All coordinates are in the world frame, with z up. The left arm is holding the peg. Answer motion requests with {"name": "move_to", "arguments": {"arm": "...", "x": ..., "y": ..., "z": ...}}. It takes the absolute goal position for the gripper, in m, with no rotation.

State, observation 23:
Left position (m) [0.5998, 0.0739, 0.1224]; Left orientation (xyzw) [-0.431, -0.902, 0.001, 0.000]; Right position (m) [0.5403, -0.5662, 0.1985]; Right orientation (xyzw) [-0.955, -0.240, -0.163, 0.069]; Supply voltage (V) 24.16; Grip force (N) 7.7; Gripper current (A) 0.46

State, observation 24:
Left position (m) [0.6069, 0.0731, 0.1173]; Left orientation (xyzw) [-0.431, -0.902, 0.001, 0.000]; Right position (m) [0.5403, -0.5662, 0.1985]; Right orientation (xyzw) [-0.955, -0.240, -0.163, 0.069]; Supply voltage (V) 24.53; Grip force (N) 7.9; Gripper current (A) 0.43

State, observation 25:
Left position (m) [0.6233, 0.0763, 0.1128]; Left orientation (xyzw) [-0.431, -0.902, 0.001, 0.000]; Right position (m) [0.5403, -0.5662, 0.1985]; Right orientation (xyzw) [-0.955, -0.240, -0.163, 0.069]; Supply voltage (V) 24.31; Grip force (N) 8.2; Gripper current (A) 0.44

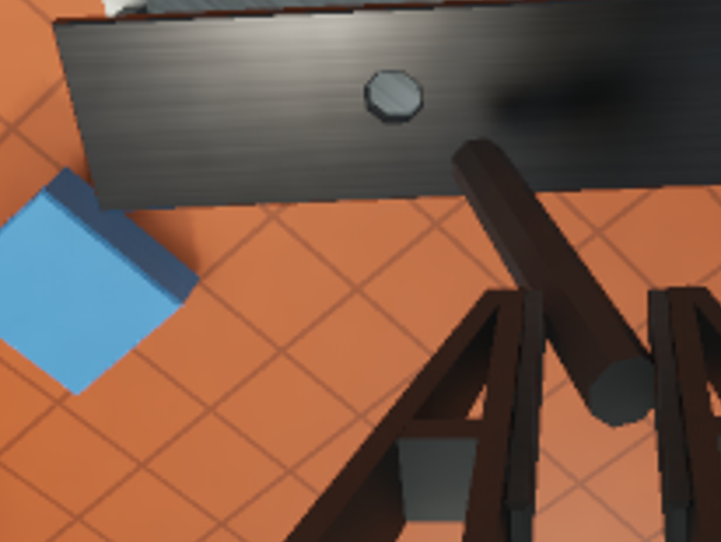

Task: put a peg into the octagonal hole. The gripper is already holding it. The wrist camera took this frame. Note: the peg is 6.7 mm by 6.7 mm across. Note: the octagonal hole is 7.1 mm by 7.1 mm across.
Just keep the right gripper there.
{"name": "move_to", "arguments": {"arm": "right", "x": 0.5403, "y": -0.5662, "z": 0.1985}}
